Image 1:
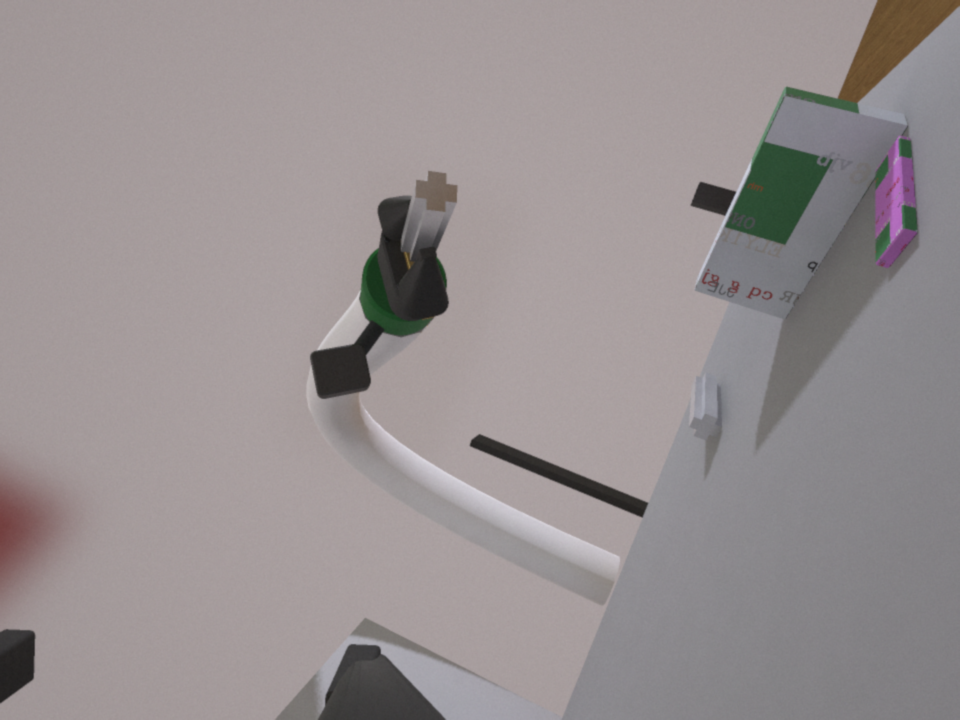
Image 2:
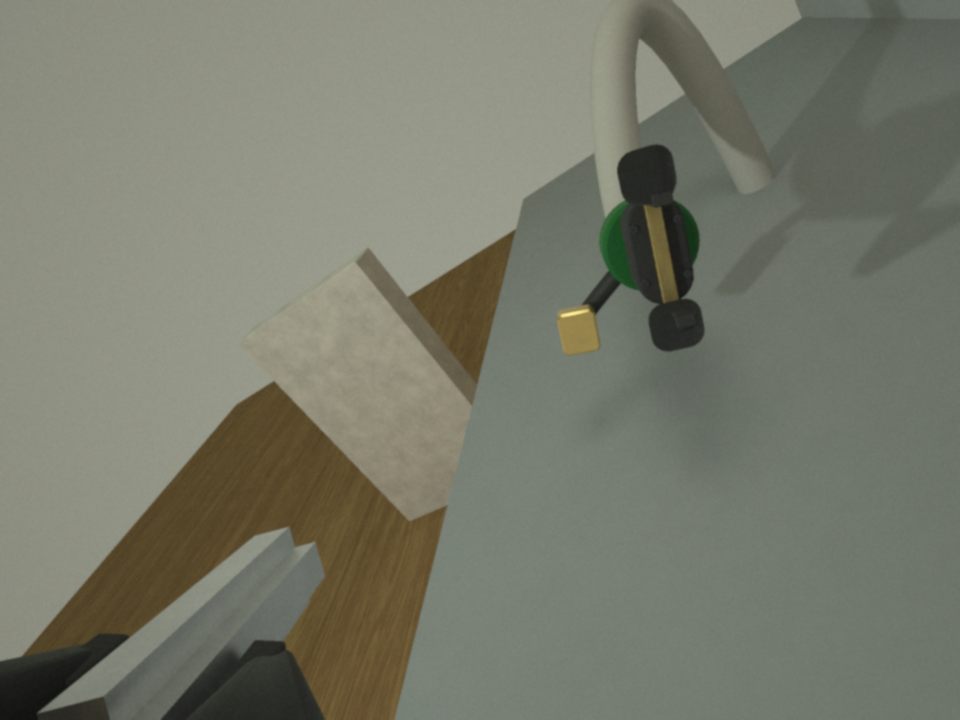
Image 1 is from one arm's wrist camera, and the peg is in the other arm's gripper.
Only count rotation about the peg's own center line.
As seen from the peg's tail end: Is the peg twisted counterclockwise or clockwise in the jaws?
counterclockwise
